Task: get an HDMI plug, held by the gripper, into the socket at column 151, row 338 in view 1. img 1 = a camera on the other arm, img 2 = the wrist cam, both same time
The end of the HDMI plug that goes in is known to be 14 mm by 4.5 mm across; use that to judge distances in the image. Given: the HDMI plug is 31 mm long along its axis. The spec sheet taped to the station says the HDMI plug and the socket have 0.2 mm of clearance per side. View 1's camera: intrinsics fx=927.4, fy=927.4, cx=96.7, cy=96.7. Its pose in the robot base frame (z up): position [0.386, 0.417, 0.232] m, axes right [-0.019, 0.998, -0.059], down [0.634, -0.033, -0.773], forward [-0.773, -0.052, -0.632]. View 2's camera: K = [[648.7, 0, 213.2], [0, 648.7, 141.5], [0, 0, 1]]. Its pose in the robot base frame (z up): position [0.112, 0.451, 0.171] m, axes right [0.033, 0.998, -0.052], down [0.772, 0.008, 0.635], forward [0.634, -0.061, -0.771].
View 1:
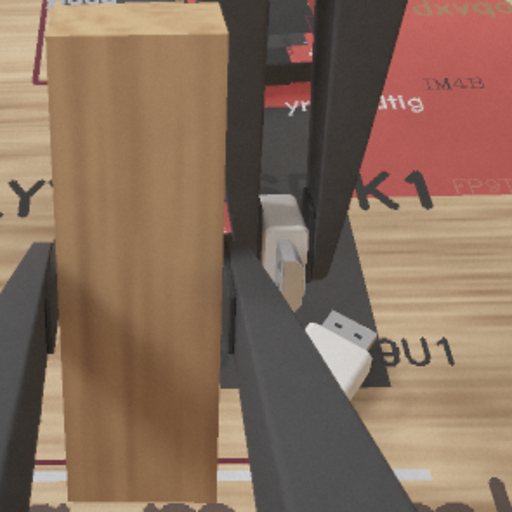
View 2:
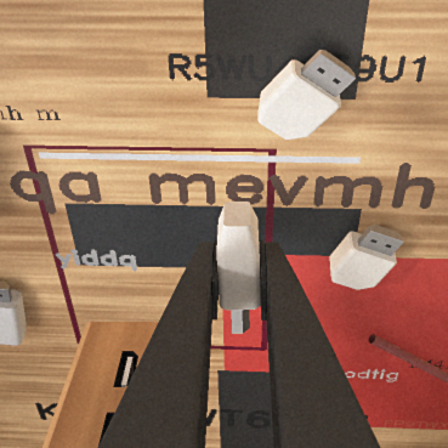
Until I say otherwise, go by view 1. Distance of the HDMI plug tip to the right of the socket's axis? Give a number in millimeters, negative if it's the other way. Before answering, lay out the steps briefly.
Tip at (292, 287), socket at (151, 338)
Gap along the axis ≈ 17.6 mm
Pushed straight in, it lands at (306, 336)
Its miss has a component of 153.7 px to the right
Scale that way ≈ 4.98 px/mm
Offset = 153.7 / 4.98 = 30.9 mm
Answer: 30.9
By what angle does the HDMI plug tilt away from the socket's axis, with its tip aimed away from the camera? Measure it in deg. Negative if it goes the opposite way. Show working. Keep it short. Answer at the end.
Tip at (292, 287)
30 mm back along its center line: (269, 219)
If it were straight, that would be at (273, 221)
The difference has a component of 2.5 px nearer to the camera
At about 3.54 px/mm, that's 2.5 / 3.54 = 0.7 mm
Its back end leans asin(0.7 / 30) = 1° that way, so its tip points further from the camera
Answer: 1
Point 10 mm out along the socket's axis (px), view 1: (150, 309)
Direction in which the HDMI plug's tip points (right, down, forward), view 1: [0.00, 0.38, -0.93]
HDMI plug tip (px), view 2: (241, 316)
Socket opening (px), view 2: (127, 368)
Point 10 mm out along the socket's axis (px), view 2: (124, 338)
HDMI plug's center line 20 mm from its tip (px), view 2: (238, 250)
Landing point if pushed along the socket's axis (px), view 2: (241, 371)
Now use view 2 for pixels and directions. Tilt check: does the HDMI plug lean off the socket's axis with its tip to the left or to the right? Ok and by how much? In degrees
Right, 2°
